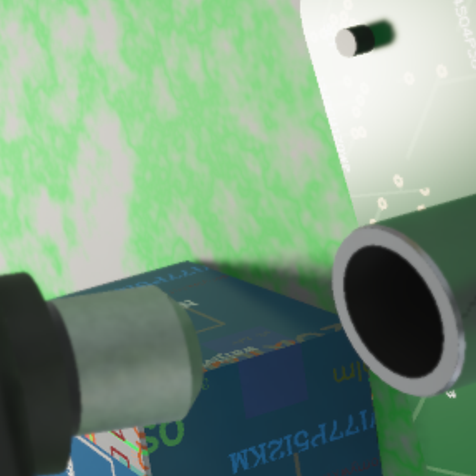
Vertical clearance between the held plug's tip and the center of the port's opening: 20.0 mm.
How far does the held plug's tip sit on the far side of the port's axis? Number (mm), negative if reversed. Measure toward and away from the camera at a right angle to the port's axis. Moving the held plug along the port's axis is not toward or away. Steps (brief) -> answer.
Tip at x=183, y=349, port at x=391, y=311
Gap along the axis ≈ 20.0 mm
Pushed straight in, it lands at x=360, y=295
Its miss has a component of 22.8 px farther from the camera
Scale that way ≈ 6.41 px/mm
Offset = 22.8 / 6.41 = 3.6 mm
Final answer: +3.6
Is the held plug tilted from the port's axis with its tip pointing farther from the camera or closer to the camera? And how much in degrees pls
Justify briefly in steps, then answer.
If it were straight, the held plug would be seen about 63° from end-on
It's seen about 70° from end-on
Its tail end leans 70 - 63 = 7° farther from the camera, so its tip points closer to the camera
Final answer: 7° closer
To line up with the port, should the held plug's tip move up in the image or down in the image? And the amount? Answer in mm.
2.2 mm down
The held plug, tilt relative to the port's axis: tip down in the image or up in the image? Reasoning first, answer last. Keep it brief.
Tip at x=183, y=349
10 mm back along its center line: x=80, y=364
If it were straight, that would be at x=89, y=377
The difference has a component of 14.9 px up in the image
At about 11.05 px/mm, that's 14.9 / 11.05 = 1.3 mm
Its tail end leans asin(1.3 / 10) = 7° that way, so its tip points down in the image
Final answer: Down
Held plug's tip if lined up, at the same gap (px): x=209, y=367
